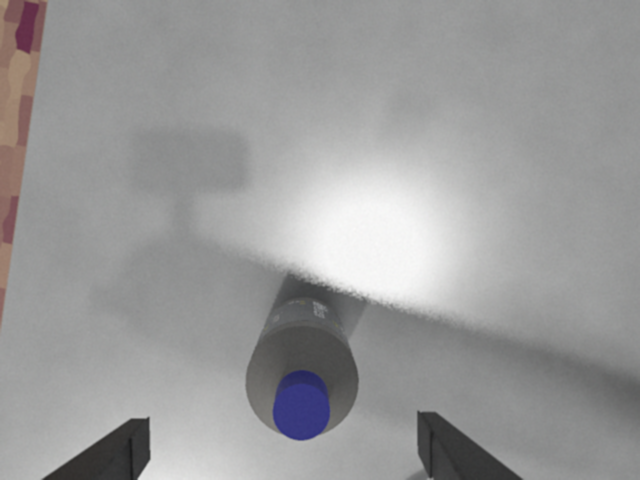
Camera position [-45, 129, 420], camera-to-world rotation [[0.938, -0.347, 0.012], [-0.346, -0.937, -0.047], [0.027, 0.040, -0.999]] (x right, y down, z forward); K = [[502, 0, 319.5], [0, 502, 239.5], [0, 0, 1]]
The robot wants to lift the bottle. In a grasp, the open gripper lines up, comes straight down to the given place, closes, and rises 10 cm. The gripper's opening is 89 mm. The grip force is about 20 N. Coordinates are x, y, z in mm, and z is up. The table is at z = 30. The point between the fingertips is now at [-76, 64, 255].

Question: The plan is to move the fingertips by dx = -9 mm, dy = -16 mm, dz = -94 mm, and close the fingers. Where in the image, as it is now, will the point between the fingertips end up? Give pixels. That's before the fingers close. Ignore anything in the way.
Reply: [286, 392]

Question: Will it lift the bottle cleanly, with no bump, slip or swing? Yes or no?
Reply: Yes

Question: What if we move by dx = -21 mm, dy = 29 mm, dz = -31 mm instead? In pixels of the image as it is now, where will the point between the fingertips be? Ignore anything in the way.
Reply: [211, 352]

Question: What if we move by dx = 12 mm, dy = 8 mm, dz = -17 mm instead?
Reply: [309, 383]

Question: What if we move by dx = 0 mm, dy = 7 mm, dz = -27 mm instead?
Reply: [281, 387]

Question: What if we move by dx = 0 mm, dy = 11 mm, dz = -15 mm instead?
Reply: [276, 389]

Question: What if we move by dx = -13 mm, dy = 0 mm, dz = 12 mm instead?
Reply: [243, 465]

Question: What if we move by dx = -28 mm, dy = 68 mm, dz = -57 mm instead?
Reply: [177, 259]
